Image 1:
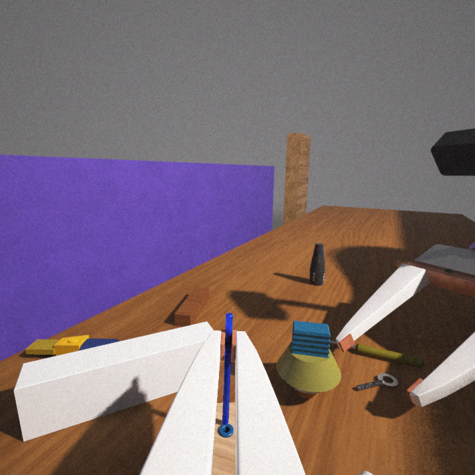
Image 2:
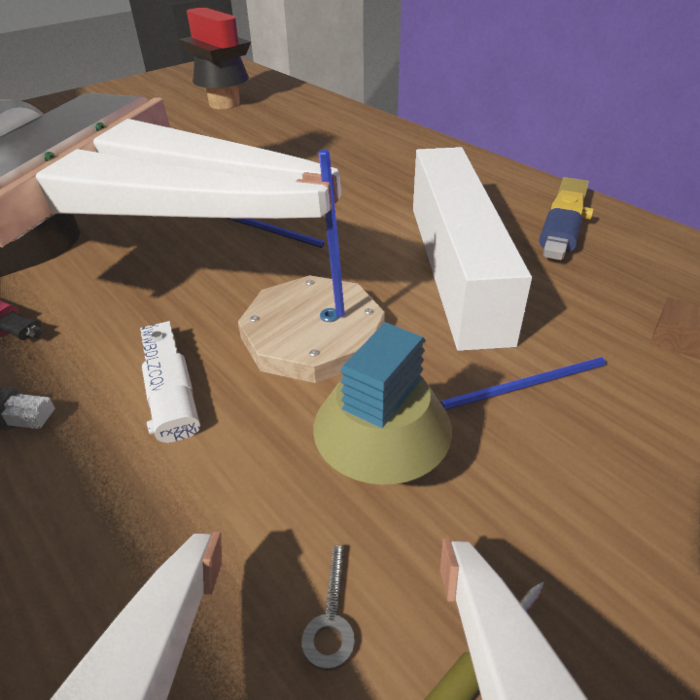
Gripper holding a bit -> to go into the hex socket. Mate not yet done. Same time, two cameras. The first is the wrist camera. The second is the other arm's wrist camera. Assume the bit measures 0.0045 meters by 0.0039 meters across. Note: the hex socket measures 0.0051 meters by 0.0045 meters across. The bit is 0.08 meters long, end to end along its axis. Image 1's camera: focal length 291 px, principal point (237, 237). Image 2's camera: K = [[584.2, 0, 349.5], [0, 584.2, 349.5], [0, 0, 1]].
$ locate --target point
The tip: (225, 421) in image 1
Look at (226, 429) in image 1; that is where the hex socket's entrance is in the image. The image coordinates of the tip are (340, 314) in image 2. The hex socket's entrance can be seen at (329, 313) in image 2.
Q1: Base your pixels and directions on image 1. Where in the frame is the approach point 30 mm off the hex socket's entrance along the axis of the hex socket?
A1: (226, 389)
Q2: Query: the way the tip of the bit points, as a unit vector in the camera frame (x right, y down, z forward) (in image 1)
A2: [-0.04, 0.96, 0.26]
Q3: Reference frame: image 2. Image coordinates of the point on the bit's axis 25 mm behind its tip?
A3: (336, 270)
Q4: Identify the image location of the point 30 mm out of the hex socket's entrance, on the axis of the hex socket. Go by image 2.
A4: (326, 259)
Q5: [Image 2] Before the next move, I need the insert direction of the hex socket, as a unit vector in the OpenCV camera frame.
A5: [0.02, 0.75, 0.66]
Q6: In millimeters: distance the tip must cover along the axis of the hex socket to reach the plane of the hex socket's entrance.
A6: 0.2 mm
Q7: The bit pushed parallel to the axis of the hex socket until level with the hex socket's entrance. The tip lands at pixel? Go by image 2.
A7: (340, 314)
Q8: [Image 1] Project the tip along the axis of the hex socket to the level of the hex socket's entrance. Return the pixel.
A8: (225, 422)
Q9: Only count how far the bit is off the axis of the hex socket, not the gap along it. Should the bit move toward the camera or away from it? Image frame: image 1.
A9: toward
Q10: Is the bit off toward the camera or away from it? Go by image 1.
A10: away
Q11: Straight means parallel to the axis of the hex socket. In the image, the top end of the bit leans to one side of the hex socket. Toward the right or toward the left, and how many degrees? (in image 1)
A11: Toward the right, 2°
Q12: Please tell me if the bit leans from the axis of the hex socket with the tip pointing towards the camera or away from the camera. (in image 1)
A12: Away
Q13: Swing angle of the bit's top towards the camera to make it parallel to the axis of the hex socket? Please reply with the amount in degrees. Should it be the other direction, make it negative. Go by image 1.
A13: -2
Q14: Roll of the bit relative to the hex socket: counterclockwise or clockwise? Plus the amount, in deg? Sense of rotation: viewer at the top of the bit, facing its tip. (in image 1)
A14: Hard to tell from this view: somewhere between 22° clockwise and 12° counterclockwise. A closer look or another angle would help.
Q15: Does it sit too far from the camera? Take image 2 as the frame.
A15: No.
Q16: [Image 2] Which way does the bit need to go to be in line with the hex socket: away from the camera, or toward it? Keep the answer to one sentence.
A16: It needs to go away from the camera.
